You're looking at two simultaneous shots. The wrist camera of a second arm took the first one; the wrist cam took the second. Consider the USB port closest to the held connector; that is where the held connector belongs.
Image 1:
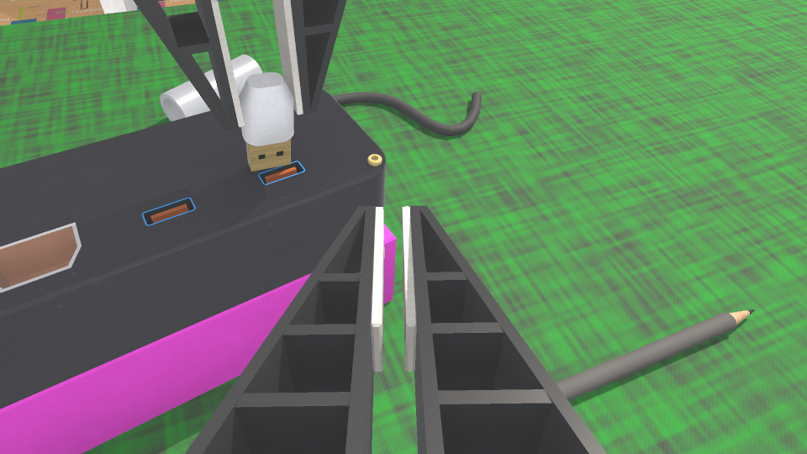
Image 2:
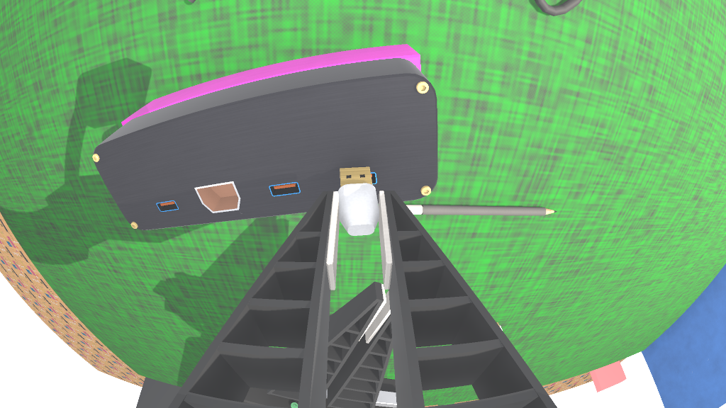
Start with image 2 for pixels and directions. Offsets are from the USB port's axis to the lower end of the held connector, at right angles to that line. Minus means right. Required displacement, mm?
-2 mm
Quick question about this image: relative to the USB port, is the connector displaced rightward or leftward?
It's displaced leftward.
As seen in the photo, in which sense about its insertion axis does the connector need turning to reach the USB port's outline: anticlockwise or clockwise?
anticlockwise
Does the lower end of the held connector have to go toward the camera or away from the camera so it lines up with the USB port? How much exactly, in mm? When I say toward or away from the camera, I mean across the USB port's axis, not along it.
5 mm away
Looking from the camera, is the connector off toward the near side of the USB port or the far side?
Near side
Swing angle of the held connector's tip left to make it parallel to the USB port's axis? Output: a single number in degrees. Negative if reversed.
-4
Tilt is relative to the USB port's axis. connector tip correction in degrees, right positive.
4
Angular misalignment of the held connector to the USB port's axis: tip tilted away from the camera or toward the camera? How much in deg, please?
8° toward
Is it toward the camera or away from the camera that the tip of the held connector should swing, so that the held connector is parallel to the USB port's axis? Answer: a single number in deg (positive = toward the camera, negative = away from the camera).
-8
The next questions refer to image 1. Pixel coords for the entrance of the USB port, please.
(281, 172)
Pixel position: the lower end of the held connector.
(269, 163)
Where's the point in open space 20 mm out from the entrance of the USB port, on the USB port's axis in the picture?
(272, 116)
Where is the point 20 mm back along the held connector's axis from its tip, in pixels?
(267, 112)
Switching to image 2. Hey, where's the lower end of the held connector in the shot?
(354, 171)
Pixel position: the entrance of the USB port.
(360, 179)
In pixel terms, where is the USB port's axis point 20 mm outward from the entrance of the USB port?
(361, 209)
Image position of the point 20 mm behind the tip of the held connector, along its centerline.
(358, 207)
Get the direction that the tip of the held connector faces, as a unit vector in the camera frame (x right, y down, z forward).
[-0.09, -0.71, 0.69]
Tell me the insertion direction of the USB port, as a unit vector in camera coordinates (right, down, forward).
[-0.02, -0.61, 0.80]
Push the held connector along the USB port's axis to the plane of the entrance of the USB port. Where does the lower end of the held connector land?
(354, 170)
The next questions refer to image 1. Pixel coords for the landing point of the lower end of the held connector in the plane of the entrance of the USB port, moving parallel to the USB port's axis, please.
(269, 165)
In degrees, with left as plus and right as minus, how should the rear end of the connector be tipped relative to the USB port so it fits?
+5°
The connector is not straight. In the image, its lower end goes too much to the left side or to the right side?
left
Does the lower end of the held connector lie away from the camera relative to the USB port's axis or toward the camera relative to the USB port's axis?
Away
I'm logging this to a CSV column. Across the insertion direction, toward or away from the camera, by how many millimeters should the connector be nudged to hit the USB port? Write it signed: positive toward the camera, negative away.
4
